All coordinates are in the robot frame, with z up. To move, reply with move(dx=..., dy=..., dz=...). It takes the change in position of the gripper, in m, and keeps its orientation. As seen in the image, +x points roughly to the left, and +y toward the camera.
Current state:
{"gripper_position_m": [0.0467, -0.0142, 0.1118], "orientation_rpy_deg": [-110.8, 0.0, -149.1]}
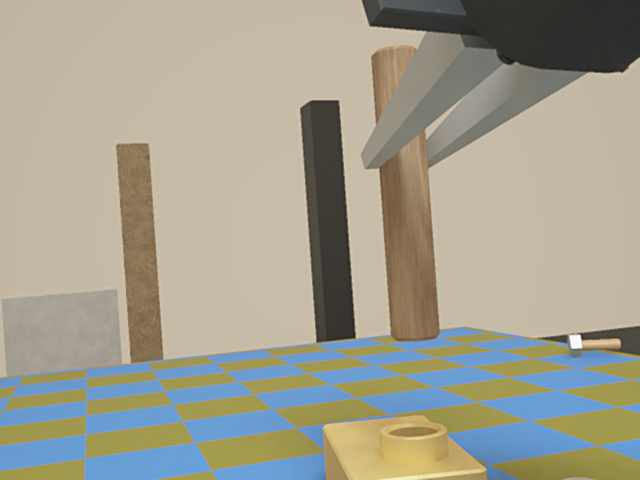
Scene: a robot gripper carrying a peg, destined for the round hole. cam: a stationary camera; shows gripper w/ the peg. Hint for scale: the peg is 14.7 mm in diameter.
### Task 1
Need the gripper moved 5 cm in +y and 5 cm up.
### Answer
move(dx=0.0000, dy=0.0500, dz=0.0500)

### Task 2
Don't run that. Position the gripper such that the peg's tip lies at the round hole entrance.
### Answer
move(dx=0.0026, dy=-0.0040, dz=-0.0280)
